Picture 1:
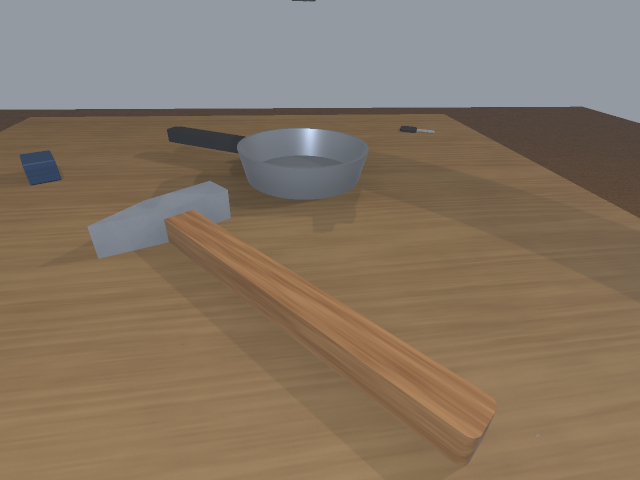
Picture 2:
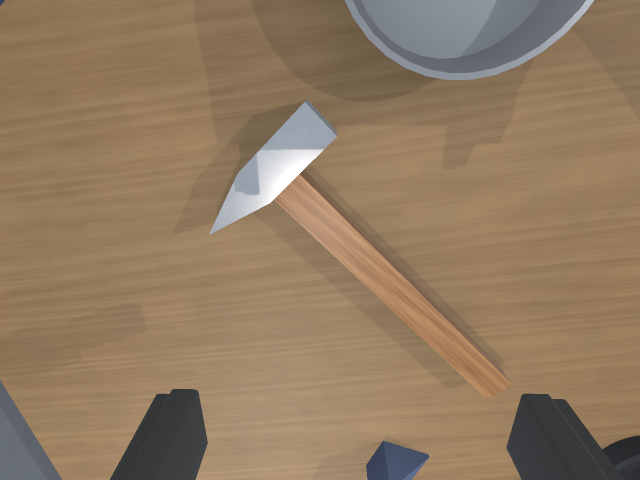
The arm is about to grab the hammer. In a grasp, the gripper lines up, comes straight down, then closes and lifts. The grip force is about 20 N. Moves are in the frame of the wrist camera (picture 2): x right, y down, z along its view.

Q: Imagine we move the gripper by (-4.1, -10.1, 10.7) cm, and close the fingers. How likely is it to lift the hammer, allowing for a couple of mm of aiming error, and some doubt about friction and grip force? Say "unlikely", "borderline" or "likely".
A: borderline

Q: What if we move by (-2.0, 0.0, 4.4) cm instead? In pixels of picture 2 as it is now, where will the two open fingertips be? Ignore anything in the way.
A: (191, 371) and (418, 373)

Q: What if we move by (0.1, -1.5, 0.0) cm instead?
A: (205, 372) and (514, 376)
